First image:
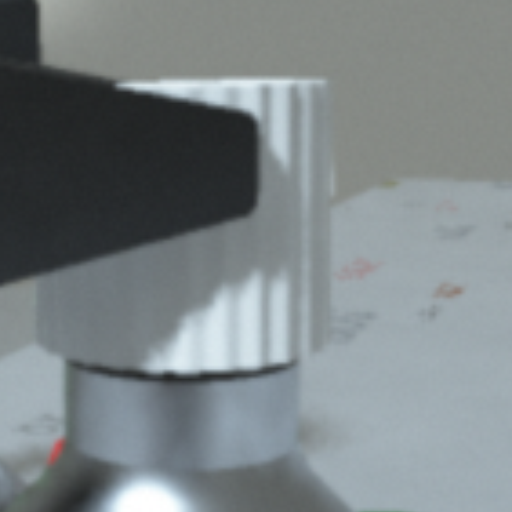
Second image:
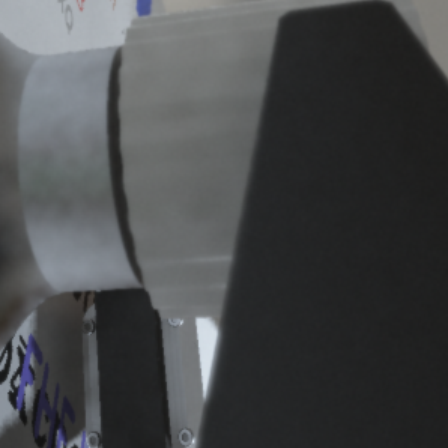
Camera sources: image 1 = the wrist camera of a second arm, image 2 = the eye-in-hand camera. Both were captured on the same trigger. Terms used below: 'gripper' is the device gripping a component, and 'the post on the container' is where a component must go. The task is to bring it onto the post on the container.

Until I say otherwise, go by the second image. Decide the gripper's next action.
It's lined up and straight, so guide it straight on.
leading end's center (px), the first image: [180, 337]
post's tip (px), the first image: [179, 348]
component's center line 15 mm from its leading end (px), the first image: [178, 209]
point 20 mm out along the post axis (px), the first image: [179, 178]
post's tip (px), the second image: [142, 161]
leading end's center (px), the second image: [155, 160]
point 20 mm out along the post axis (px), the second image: [320, 144]
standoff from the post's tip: 1.5 mm
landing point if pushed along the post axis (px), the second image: [143, 162]
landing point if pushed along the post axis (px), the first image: [180, 349]
